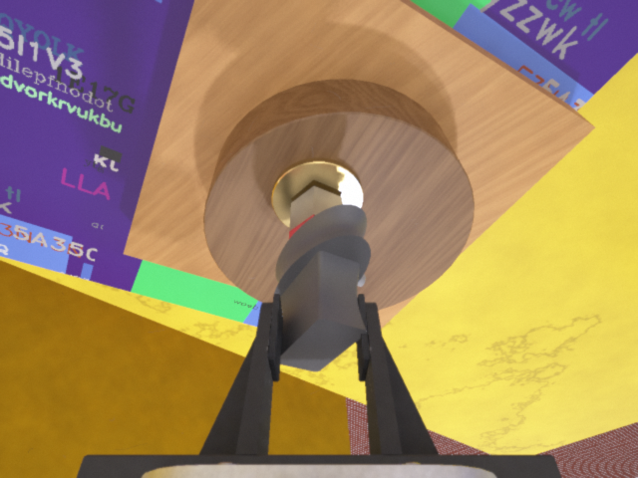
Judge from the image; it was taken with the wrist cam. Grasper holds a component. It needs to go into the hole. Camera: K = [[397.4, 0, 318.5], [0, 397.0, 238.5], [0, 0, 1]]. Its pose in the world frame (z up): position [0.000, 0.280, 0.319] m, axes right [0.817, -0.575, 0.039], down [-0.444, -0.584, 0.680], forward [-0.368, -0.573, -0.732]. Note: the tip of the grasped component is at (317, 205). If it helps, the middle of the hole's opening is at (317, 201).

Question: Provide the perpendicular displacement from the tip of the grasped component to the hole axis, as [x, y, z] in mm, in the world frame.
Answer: [0.0, -0.1, 0.0]
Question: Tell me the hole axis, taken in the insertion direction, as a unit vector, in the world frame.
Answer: [0.00, 0.00, -1.00]
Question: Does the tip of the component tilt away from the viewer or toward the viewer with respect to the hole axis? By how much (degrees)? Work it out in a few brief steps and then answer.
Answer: Tip at (317, 205)
50 mm back along its center line: (318, 315)
If it were straight, that would be at (323, 307)
The difference has a component of 8.5 px away from the viewer
At about 1.98 px/mm, that's 8.5 / 1.98 = 4.3 mm
Its tail end leans asin(4.3 / 50) = 5° that way, so its tip points toward the viewer
=> Toward, 5 deg
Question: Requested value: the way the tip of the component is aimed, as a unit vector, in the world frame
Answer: [0.08, 0.05, -1.00]
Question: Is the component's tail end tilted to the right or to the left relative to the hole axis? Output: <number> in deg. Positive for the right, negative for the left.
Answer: -2
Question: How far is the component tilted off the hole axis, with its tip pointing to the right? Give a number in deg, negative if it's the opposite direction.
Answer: 2
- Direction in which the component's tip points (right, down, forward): [-0.01, -0.74, 0.67]
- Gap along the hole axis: 2.3 mm
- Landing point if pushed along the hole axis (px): (317, 201)
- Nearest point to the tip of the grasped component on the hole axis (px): (317, 205)
